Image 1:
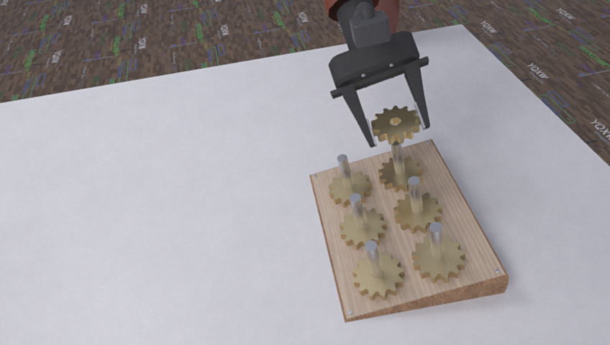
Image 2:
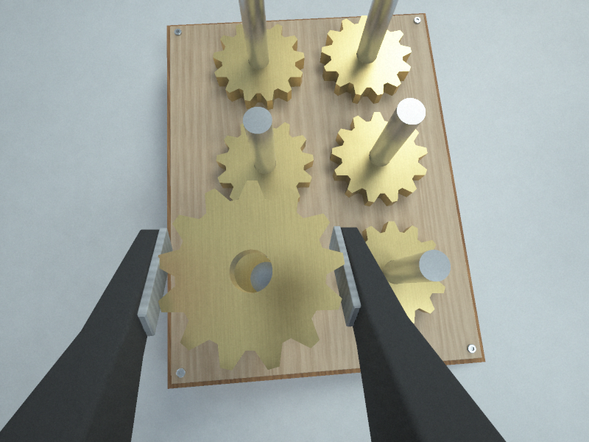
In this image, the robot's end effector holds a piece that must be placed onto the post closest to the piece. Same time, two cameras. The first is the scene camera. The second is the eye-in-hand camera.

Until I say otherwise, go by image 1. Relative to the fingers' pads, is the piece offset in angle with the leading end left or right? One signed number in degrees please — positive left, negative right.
6
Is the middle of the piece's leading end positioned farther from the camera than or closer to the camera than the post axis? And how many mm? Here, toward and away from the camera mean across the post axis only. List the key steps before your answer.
Leading end at [396, 127], post at [395, 141]
Gap along the axis ≈ 22.9 mm
Pushed straight on, it lands at [398, 141]
Its miss has a component of 0.3 px closer to the camera
Scale that way ≈ 0.56 px/mm
Offset = 0.3 / 0.56 = 0.5 mm
Answer: Closer, 0.5 mm
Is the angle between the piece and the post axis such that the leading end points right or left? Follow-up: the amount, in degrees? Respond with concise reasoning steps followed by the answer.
Leading end at [396, 127]
10 mm back along its center line: [395, 121]
If it were straight, that would be at [395, 121]
The difference has a component of 0.0 px right
At about 0.88 px/mm, that's 0.0 / 0.88 = 0.0 mm
Its tail end leans asin(0.0 / 10) = 0° that way
Answer: 0°
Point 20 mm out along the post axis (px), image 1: [393, 129]
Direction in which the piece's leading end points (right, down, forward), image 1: [0.23, 0.68, 0.70]
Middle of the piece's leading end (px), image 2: [254, 272]
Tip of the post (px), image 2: [266, 278]
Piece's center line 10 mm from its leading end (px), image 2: [251, 271]
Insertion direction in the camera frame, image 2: [-0.02, 0.20, 0.98]
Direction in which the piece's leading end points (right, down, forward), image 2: [-0.02, 0.20, 0.98]
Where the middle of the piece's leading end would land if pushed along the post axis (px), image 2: [259, 275]
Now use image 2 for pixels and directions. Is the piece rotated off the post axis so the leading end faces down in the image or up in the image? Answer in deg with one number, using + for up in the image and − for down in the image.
0
